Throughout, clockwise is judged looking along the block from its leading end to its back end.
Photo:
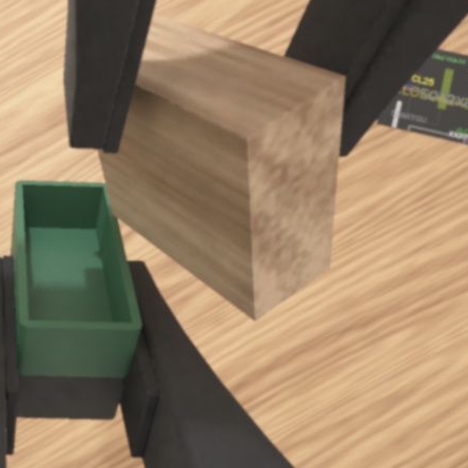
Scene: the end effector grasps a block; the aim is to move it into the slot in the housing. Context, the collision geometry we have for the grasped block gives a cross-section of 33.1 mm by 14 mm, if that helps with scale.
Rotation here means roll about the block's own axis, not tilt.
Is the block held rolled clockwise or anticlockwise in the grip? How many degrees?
29° clockwise

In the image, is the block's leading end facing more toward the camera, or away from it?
away

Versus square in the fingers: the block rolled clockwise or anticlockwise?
clockwise
